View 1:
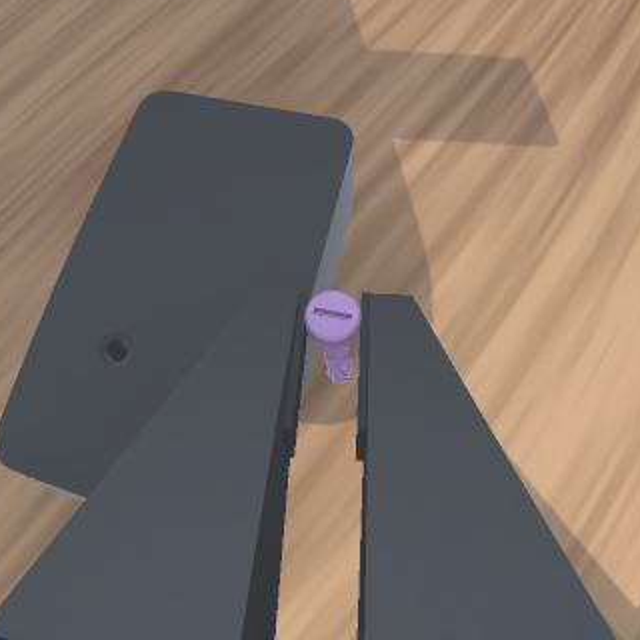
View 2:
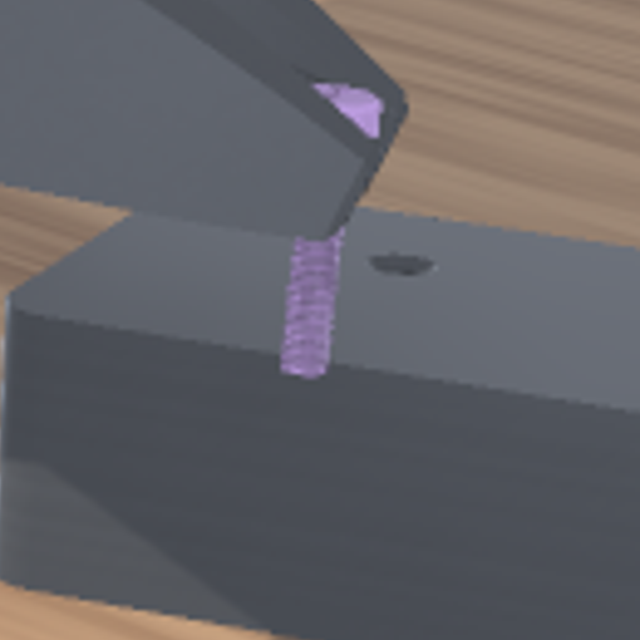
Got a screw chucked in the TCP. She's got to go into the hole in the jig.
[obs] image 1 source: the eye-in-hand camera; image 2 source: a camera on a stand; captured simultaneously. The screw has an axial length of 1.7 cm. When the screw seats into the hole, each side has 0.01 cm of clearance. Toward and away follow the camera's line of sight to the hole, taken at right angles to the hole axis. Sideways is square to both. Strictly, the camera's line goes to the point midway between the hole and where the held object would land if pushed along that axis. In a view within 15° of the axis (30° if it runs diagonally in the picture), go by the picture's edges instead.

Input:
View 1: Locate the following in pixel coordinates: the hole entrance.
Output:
[115, 348]

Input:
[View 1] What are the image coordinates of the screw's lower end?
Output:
[339, 373]

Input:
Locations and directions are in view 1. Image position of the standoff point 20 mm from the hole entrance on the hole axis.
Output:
[61, 280]

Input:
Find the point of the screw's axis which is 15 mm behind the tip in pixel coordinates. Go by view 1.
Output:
[333, 322]

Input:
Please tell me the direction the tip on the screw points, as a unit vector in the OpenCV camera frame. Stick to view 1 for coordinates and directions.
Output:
[0.01, 0.61, 0.79]

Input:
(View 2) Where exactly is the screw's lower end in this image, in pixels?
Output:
[303, 369]

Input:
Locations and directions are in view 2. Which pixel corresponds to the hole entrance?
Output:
[400, 264]

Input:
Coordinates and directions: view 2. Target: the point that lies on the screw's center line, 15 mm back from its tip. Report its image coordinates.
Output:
[330, 129]

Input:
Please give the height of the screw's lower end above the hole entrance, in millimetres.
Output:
1.2 mm

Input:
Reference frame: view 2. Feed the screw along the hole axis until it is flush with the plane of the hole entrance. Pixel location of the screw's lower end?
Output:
[302, 388]

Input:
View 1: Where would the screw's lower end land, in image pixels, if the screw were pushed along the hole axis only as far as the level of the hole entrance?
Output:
[339, 376]

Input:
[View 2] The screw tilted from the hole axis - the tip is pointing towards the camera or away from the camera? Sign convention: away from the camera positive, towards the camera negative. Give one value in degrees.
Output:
-1

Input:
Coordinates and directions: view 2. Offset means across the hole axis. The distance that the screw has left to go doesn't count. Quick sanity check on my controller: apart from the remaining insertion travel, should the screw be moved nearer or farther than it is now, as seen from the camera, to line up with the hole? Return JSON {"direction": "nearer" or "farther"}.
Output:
{"direction": "farther"}

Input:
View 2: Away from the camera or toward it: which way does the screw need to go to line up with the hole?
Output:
away

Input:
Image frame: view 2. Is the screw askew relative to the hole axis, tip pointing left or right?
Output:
Left

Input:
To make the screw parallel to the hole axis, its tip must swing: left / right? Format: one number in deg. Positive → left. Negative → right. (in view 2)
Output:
-2

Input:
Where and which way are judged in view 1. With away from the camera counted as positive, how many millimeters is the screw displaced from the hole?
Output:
-16.2 mm
